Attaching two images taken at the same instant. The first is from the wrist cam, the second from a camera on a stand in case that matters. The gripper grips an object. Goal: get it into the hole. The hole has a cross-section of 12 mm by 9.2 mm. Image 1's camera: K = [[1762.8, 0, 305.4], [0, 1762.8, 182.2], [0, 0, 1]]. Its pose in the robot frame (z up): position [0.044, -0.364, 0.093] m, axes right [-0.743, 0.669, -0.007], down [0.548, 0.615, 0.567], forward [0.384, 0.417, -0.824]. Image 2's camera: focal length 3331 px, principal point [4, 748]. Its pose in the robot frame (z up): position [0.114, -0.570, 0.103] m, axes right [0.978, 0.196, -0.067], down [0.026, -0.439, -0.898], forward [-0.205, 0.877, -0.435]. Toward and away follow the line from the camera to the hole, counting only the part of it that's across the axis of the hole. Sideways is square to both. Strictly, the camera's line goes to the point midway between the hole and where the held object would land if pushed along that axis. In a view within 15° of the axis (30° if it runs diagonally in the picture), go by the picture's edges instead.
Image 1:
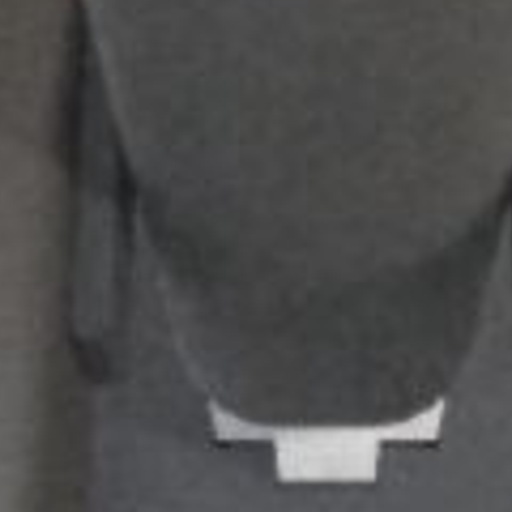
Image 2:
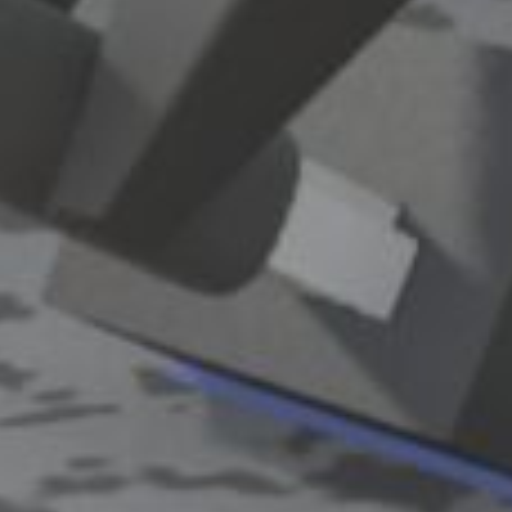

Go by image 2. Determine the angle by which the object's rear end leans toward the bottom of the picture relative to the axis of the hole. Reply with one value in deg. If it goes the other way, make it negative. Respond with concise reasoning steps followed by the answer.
Tip at [354, 267]
30 mm back along its center line: [93, 141]
If it were straight, that would be at [93, 140]
The difference has a component of 0.6 px toward the bottom of the picture
At about 13.88 px/mm, that's 0.6 / 13.88 = 0.0 mm
Its rear end leans asin(0.0 / 30) = 0° that way
Answer: 0
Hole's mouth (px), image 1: [327, 384]
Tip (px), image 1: [326, 381]
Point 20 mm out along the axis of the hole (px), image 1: [326, 251]
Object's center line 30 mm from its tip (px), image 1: [323, 151]
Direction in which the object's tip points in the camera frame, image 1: [0.02, 0.40, 0.92]
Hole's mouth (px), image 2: [356, 266]
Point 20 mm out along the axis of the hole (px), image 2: [187, 184]
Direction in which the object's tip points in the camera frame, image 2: [0.71, 0.21, 0.67]
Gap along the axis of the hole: 0.2 mm
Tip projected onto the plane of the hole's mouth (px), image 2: [356, 268]
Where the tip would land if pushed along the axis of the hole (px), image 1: [326, 382]

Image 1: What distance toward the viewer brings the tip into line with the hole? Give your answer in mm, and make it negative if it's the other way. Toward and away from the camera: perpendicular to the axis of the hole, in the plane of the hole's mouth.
0.1
